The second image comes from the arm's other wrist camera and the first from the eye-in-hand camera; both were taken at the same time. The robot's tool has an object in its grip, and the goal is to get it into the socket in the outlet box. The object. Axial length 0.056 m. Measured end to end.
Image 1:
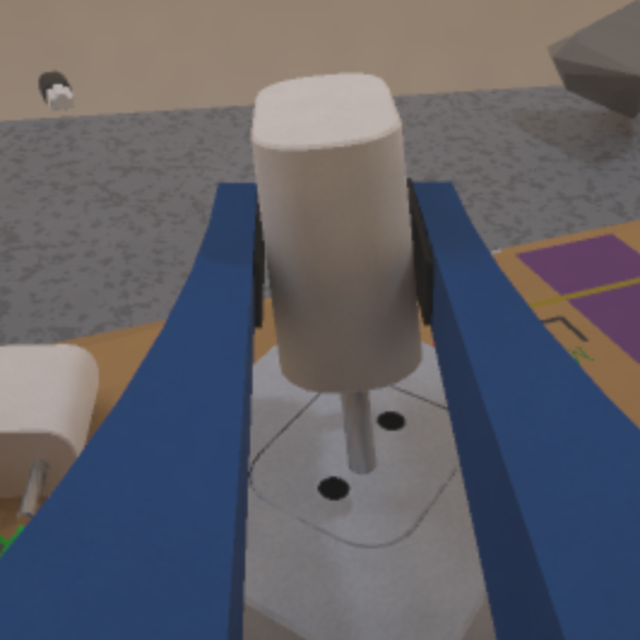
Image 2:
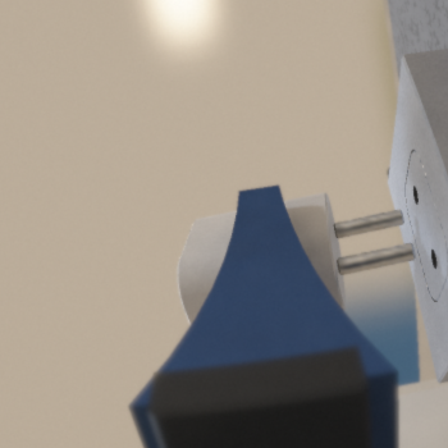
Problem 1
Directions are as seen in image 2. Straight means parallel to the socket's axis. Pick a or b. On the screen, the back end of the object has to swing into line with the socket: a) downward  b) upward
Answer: b
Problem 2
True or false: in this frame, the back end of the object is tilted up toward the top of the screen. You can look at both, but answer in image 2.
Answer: False
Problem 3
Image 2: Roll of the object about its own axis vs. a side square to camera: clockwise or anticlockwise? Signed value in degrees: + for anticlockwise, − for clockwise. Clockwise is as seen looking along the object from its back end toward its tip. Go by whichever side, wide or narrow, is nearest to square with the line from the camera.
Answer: -29
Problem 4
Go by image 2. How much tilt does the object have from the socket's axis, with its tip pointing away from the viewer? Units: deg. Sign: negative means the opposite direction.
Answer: -8
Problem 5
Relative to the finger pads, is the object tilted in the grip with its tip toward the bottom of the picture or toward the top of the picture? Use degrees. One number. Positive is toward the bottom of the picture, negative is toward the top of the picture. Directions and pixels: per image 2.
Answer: -6
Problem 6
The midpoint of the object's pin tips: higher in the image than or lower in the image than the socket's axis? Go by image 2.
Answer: Lower
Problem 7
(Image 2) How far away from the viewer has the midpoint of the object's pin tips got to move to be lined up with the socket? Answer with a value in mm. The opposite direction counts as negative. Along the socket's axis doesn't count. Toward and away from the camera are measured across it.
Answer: -0.3
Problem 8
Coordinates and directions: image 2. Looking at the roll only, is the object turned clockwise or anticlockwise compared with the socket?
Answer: Anticlockwise
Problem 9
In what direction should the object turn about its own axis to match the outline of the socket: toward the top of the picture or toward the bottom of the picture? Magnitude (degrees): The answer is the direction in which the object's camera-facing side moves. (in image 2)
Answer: 35° down
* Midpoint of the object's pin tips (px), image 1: [358, 431]
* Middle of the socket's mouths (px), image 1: [363, 453]
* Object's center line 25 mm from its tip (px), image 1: [343, 292]
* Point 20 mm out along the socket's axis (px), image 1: [366, 351]
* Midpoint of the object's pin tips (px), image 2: [408, 232]
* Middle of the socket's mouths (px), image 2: [424, 226]
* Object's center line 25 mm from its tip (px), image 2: [312, 252]
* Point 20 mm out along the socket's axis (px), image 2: [348, 239]
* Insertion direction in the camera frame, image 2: [0.99, -0.15, -0.05]
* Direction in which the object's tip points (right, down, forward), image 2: [0.96, -0.22, -0.18]
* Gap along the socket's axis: 4.5 mm
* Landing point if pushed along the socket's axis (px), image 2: [425, 229]
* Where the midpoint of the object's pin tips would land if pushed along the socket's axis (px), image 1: [358, 453]
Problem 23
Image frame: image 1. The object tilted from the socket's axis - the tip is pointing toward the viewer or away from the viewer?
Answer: Toward
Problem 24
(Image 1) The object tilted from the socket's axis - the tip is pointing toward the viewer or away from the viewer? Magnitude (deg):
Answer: 6° toward
